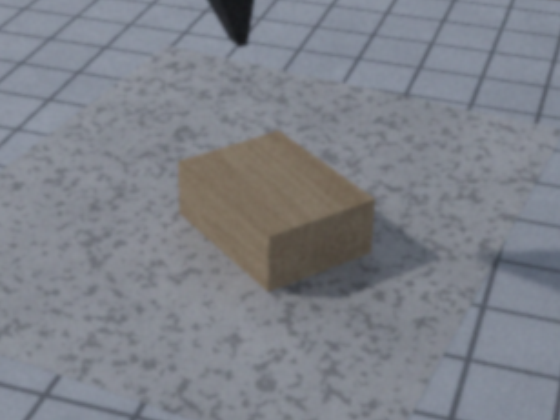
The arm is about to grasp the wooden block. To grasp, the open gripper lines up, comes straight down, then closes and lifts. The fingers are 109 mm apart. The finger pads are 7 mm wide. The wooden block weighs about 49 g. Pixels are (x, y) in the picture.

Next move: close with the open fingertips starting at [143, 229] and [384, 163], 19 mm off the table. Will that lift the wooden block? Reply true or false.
true
